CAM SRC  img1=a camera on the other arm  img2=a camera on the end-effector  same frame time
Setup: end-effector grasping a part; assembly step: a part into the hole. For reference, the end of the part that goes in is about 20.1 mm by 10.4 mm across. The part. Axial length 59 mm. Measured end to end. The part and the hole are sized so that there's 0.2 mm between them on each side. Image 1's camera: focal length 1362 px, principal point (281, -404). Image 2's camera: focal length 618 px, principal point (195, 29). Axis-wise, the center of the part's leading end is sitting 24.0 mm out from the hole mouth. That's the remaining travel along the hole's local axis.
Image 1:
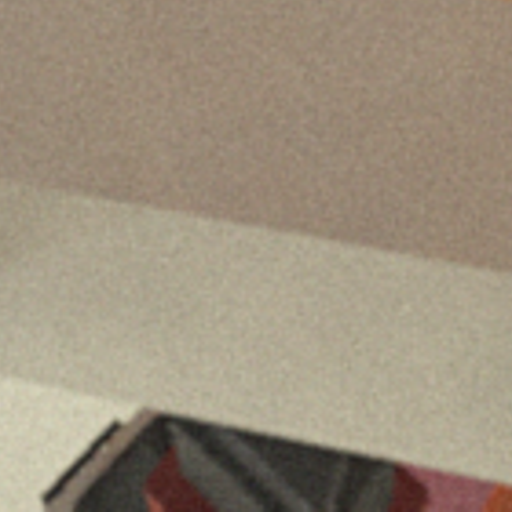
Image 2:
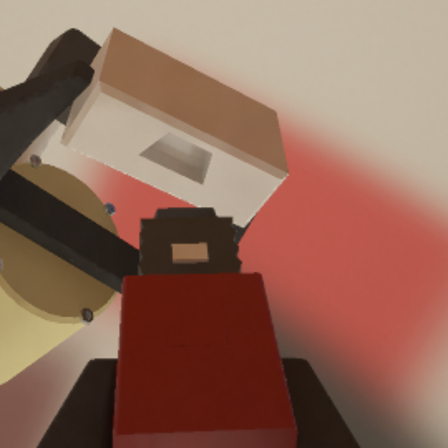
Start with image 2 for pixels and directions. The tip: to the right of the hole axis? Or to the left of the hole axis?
Right
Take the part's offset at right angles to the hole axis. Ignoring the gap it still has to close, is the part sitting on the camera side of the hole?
No
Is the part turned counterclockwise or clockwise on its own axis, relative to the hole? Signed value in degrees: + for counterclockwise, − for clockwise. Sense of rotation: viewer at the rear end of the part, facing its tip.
29
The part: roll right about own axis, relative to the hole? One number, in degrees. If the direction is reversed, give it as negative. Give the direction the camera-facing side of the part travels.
-29
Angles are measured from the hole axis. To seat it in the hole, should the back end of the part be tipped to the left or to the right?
left
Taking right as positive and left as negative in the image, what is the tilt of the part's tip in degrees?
-4°
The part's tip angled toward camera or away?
away
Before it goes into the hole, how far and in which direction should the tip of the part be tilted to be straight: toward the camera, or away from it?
6° toward the camera
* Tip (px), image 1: (277, 404)
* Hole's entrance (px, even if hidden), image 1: (295, 280)
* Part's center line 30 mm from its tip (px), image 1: (286, 494)
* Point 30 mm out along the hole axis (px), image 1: (298, 431)
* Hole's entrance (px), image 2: (180, 156)
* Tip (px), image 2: (184, 224)
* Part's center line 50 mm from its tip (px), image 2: (199, 422)
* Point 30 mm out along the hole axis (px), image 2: (177, 239)
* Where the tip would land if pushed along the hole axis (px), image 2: (186, 160)
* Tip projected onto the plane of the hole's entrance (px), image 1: (273, 280)
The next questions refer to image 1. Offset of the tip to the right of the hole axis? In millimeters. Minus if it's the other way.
-2.1
